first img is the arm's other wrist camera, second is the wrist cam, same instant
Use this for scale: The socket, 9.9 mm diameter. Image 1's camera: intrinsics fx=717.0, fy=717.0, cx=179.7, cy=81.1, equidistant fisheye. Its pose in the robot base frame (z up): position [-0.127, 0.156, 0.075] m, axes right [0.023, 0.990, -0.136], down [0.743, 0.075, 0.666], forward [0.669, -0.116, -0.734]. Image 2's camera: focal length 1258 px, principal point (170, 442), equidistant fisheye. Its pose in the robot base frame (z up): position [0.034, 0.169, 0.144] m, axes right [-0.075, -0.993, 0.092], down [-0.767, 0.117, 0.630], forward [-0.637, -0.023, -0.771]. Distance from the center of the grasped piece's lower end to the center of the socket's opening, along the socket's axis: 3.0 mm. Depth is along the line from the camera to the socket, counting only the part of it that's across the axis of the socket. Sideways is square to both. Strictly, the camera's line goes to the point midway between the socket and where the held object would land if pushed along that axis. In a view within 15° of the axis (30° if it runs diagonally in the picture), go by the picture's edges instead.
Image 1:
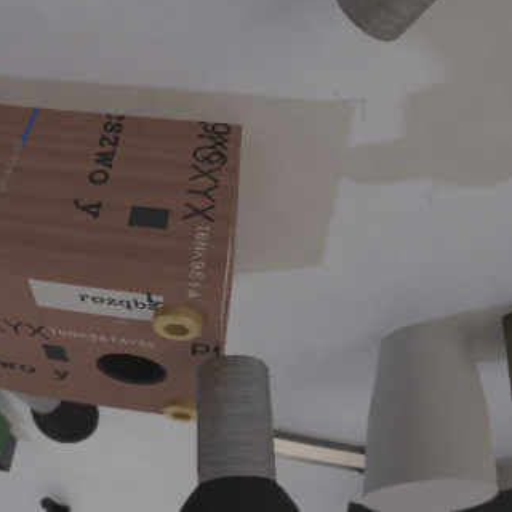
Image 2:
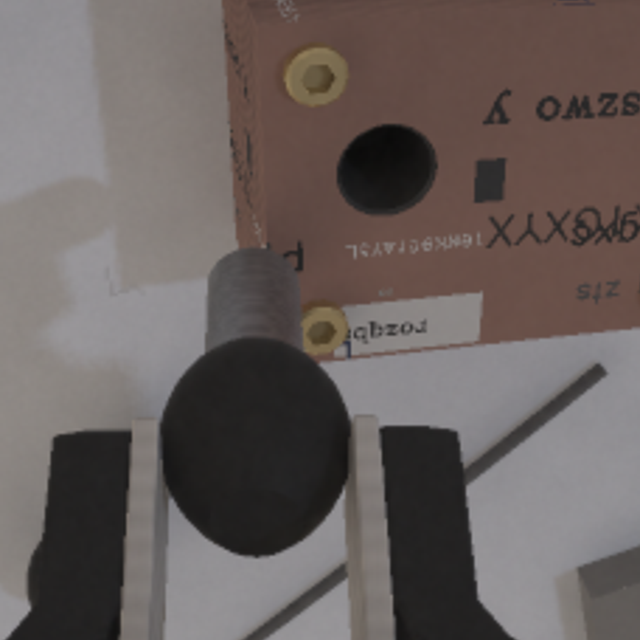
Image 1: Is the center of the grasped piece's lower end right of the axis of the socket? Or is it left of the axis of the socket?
right
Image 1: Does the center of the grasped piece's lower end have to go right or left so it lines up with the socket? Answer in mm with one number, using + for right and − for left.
-14
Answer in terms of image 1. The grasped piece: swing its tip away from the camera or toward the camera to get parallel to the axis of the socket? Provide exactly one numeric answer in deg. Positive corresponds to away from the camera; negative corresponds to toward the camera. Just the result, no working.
-1
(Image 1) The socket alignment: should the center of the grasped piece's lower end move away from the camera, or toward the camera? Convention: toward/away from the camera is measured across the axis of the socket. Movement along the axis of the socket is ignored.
away
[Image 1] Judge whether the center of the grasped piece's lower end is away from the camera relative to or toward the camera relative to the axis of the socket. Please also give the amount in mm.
toward, 12 mm
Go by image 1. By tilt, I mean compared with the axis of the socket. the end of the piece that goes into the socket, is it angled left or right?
left
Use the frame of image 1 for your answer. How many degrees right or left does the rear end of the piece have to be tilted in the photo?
8° left.
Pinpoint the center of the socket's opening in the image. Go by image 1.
(131, 369)
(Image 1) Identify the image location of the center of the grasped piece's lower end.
(232, 369)
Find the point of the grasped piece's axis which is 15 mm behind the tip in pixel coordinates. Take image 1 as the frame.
(236, 474)
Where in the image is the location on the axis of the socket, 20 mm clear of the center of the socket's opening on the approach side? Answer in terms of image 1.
(106, 494)
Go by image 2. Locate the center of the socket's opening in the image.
(387, 170)
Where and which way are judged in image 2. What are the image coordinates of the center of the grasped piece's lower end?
(253, 284)
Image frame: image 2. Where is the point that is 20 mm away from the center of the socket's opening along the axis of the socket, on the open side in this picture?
(438, 270)
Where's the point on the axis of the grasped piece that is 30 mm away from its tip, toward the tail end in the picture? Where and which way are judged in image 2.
(256, 473)
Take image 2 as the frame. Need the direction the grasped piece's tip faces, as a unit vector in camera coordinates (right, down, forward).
[0.04, -0.64, 0.77]
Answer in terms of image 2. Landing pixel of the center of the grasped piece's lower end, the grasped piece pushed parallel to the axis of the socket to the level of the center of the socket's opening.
(249, 269)
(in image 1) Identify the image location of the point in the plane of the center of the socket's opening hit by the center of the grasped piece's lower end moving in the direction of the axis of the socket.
(234, 350)
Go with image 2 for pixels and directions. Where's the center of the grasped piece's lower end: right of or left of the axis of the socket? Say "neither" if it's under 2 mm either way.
left
